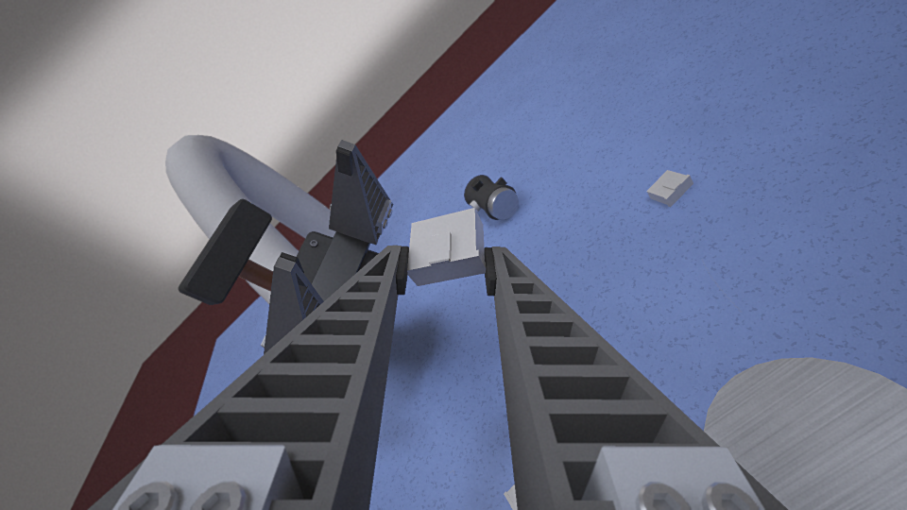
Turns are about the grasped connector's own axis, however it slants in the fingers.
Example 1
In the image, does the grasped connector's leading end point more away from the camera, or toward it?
away
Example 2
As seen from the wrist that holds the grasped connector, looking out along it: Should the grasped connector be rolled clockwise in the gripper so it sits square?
yes
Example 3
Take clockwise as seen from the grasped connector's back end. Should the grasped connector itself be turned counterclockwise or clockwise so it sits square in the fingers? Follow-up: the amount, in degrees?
clockwise, 22°
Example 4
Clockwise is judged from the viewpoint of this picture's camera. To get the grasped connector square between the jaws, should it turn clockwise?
yes
